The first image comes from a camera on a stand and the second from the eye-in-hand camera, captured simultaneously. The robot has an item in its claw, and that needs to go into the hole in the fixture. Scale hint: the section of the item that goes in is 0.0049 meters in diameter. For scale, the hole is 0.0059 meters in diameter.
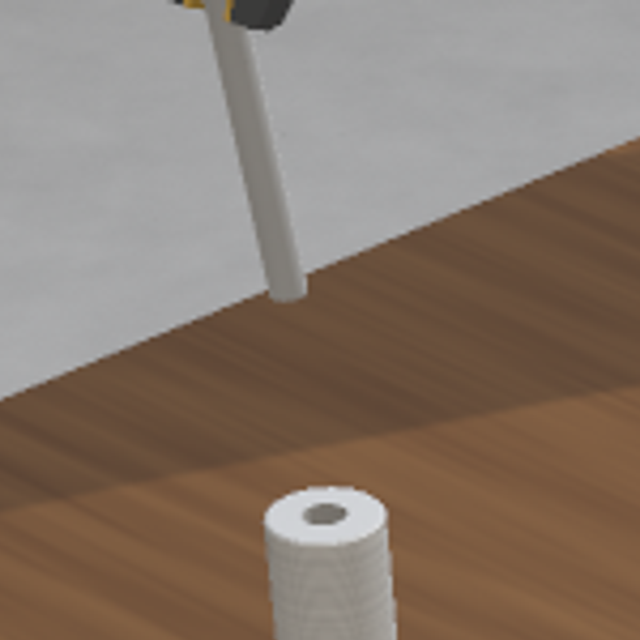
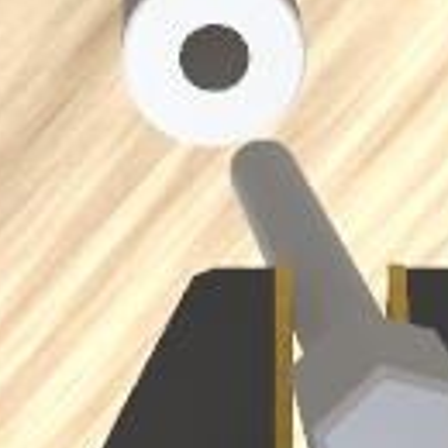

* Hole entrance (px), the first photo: (324, 514)
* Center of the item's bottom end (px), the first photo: (288, 292)
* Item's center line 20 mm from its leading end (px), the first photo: (256, 149)
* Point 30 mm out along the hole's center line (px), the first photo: (303, 303)
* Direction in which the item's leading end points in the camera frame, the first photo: [0.06, 0.79, 0.61]
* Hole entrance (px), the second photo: (214, 58)
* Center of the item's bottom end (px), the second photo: (263, 172)
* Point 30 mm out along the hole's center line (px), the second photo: (226, 164)
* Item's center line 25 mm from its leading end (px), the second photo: (304, 255)
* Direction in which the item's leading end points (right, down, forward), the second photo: [-0.10, -0.15, 0.98]
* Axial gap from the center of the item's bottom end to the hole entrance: 31 mm
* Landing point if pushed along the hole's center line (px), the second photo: (245, 62)
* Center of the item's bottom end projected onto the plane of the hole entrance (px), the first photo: (310, 508)

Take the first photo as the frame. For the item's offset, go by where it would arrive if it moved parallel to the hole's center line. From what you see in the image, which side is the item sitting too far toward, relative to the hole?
The left

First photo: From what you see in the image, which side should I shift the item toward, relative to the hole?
The right

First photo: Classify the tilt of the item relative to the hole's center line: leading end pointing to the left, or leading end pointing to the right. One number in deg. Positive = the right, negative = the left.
6.0

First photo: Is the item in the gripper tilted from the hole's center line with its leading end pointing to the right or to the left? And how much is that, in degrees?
6.0° right

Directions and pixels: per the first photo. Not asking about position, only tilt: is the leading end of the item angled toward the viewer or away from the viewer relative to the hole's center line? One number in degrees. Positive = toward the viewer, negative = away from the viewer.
-2.0

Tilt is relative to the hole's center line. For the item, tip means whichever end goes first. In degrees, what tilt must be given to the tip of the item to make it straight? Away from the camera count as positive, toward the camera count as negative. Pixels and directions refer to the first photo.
-2.0°
